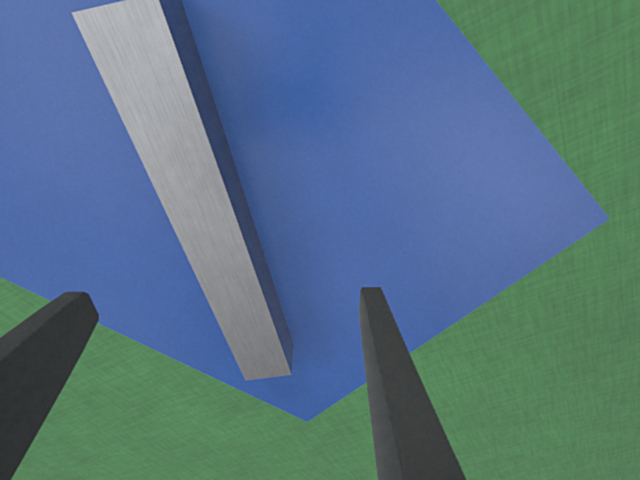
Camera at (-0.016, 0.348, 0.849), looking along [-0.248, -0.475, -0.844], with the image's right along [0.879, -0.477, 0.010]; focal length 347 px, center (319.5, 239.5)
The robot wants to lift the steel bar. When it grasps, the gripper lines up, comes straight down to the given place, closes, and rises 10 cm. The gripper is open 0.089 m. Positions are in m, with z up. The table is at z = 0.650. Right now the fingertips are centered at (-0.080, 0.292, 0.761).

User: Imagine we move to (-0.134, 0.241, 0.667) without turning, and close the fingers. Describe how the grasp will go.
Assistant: It swings in the fingers, since they grip too far from its center of mass.

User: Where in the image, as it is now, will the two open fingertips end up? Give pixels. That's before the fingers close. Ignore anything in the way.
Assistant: (172, 286) and (305, 284)

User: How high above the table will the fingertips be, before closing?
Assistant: 0.017 m
